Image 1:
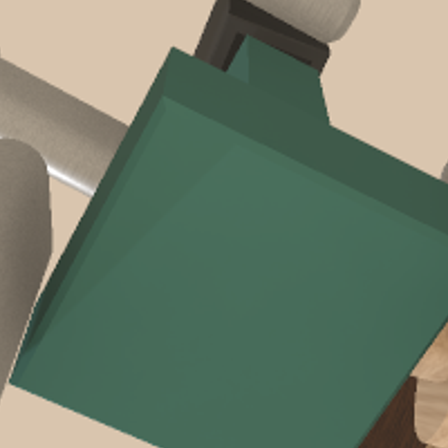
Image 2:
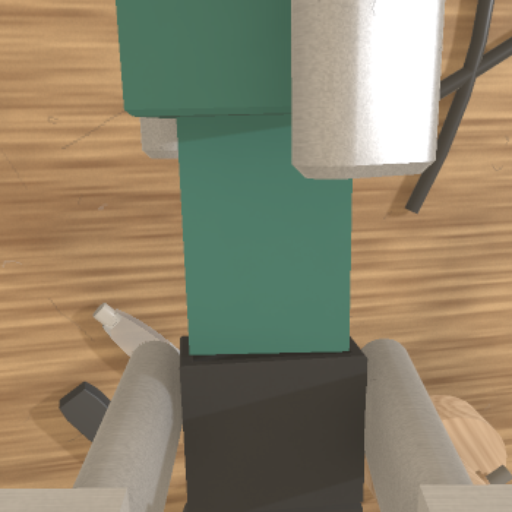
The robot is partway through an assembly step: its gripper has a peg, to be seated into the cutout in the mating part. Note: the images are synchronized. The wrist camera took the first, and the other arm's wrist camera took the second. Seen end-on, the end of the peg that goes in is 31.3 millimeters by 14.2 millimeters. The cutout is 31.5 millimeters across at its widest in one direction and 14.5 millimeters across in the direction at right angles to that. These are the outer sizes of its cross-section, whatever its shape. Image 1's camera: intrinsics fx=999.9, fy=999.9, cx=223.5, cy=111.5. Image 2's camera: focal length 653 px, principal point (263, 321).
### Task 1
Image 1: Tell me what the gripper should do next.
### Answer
Roll the peg 6° counterclockwise, as seen from its back end. Then push it straight in.

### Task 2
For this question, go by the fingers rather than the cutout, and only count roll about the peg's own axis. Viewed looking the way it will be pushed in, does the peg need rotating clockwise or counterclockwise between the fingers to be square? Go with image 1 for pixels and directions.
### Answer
counterclockwise

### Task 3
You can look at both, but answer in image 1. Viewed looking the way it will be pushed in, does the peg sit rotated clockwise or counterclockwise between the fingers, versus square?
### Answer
clockwise
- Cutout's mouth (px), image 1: (240, 123)
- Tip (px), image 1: (241, 125)
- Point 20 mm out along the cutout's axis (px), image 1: (241, 169)
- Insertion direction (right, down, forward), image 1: [0.01, -0.37, 0.93]
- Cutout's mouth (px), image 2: (268, 345)
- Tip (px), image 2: (268, 341)
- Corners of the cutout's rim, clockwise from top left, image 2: (191, 338), (336, 330), (352, 352), (192, 361)
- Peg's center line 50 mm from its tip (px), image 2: (263, 84)
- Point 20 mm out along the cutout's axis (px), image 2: (267, 249)
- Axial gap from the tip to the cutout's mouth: 0.8 mm
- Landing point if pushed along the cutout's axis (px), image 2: (268, 345)
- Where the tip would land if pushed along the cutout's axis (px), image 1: (241, 123)

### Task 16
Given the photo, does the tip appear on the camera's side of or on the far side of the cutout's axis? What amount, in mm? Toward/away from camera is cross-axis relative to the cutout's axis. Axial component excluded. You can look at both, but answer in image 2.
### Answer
0.0 mm
